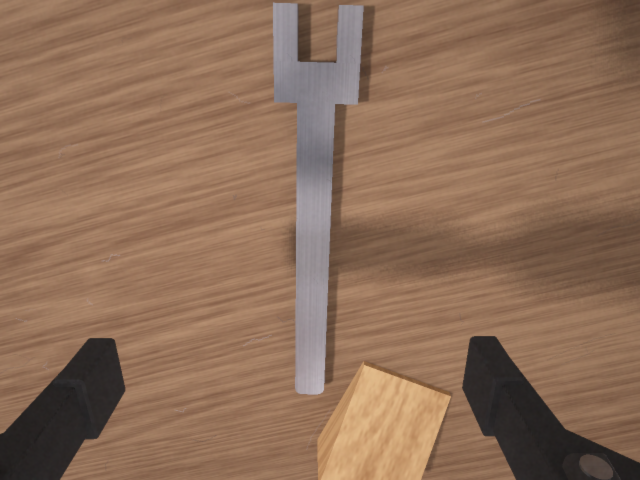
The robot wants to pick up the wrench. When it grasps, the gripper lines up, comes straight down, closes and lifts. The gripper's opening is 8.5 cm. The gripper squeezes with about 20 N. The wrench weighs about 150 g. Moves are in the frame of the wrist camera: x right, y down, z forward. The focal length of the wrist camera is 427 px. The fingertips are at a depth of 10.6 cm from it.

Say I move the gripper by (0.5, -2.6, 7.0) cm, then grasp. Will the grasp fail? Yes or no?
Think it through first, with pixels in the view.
Open fingertips: (211, 251) and (418, 251)
Their height above the table: 0.4 cm
Way in: clear.
The fingers overlap it by 0.3 cm from their tips.
Width at the pads: 1.3 cm
Once gripped, the pads press on it head-on.
Weight: about 150 g
Center of mass: (313, 213), 1.6 cm horizontally from the middle of where it's gripped
The pads can hold that.
Answer: No

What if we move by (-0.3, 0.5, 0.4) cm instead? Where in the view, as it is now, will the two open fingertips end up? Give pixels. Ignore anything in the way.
(116, 379) and (446, 377)

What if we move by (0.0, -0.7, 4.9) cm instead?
(184, 306) and (419, 305)

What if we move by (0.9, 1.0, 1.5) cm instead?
(178, 385) and (480, 383)
